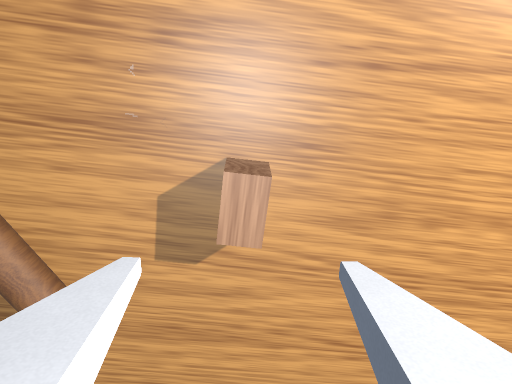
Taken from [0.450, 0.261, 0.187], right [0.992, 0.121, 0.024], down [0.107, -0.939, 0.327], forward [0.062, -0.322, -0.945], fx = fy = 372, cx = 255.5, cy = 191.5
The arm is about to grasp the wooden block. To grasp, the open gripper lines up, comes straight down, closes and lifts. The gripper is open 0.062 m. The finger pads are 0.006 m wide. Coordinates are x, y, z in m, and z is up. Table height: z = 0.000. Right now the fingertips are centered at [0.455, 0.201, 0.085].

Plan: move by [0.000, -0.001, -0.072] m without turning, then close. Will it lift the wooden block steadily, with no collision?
Yes.

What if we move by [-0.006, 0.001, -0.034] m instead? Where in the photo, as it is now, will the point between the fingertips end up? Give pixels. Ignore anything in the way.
[228, 219]

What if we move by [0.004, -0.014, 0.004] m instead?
[248, 311]

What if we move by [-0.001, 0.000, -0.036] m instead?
[239, 220]

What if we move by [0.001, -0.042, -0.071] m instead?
[235, 267]

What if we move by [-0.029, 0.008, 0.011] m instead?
[136, 250]

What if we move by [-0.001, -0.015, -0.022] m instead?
[236, 271]

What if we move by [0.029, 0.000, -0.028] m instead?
[316, 236]
